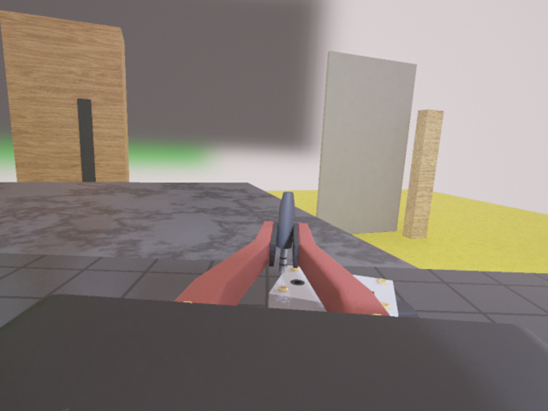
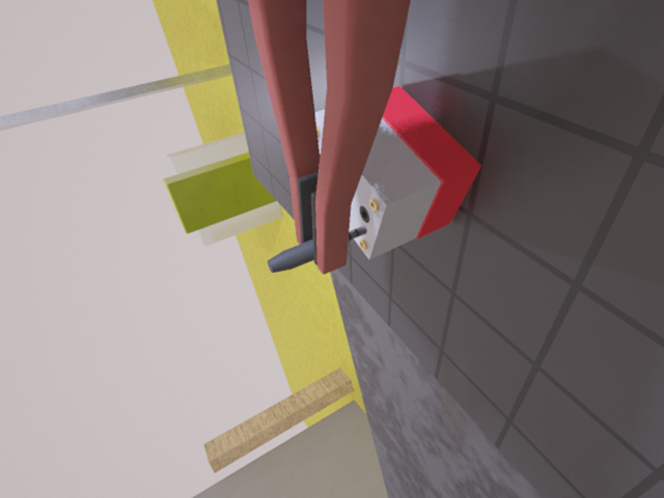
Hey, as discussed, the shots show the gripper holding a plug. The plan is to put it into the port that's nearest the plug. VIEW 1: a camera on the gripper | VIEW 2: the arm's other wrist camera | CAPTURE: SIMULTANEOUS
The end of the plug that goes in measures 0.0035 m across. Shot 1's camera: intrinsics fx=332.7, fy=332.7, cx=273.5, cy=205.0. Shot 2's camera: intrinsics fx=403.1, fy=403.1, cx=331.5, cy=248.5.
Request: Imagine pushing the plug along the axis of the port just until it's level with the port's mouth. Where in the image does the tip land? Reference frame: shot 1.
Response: x=281, y=281

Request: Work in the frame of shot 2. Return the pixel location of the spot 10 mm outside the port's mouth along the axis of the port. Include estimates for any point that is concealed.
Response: x=344, y=222

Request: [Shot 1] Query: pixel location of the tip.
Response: x=282, y=272

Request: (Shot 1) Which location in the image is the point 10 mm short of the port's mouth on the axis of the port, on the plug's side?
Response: x=298, y=263

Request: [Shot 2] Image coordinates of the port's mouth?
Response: x=364, y=214

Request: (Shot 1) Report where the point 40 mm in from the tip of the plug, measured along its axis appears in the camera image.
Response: x=288, y=195

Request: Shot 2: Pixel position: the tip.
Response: x=365, y=229

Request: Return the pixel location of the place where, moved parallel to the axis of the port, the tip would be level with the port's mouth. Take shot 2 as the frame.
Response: x=375, y=224

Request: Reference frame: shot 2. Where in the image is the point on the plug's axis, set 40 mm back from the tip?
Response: x=273, y=265

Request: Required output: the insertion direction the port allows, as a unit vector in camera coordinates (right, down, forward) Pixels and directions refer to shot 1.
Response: [-0.05, 0.98, 0.19]

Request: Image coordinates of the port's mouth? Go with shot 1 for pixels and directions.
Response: x=297, y=282

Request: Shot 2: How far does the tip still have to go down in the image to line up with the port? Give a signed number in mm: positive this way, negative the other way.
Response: -6

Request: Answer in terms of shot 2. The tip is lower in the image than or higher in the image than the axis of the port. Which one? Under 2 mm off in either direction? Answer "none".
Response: Lower

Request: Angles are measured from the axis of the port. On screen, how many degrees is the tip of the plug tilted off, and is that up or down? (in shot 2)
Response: 1.8°, down
